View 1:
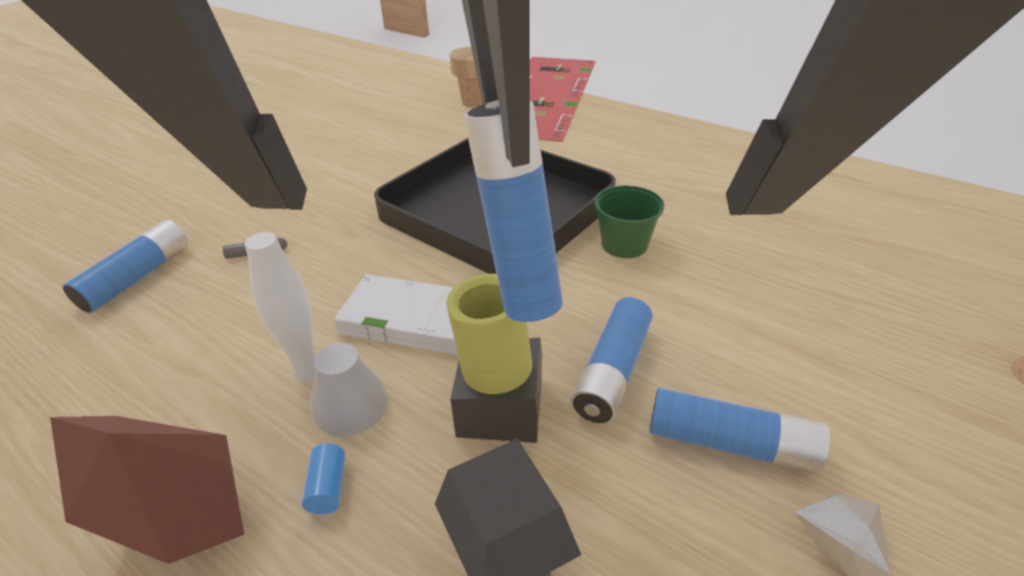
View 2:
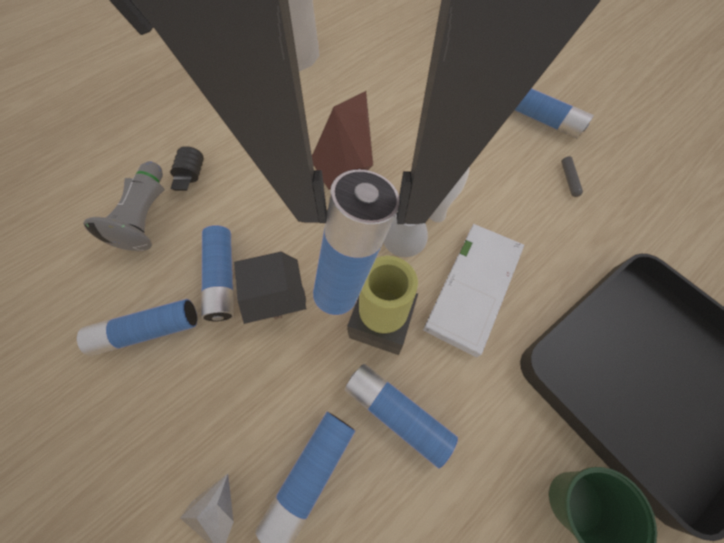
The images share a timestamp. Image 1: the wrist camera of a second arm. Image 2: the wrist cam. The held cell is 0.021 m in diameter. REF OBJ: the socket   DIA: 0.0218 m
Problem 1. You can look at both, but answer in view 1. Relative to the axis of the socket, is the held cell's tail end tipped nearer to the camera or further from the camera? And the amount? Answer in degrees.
Further, 11°
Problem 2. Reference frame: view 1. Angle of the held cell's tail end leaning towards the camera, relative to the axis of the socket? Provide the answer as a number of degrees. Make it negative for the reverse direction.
-11
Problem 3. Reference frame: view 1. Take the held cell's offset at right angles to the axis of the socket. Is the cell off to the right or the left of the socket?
It's off to the right.
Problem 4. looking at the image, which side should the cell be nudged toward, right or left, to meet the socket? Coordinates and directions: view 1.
left
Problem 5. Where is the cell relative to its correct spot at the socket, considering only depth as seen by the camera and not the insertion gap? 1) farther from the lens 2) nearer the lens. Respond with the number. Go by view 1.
2
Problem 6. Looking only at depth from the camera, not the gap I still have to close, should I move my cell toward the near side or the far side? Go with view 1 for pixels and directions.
Toward the far side.
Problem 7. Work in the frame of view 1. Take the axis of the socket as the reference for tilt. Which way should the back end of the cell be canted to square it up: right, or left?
It should be canted right.
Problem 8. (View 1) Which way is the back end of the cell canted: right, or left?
It's canted left.
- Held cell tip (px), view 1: [533, 306]
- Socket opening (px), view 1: [484, 297]
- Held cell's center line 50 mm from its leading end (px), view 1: [509, 171]
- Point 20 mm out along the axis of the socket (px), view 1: [476, 257]
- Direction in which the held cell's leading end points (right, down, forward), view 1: [0.17, 0.86, 0.48]
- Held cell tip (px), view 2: [334, 294]
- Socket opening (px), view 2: [388, 280]
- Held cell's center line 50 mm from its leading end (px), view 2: [353, 233]
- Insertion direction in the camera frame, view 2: [0.00, 0.48, 0.87]
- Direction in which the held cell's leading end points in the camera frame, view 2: [-0.19, 0.49, 0.85]
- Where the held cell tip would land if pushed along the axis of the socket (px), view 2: [336, 305]
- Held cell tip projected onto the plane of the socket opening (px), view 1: [536, 332]
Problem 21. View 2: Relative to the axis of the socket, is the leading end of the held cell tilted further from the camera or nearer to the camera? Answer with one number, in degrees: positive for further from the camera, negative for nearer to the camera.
-1
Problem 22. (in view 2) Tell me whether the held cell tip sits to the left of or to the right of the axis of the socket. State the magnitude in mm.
Left, 26.8 mm
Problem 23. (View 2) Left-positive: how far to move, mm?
-26.8 mm
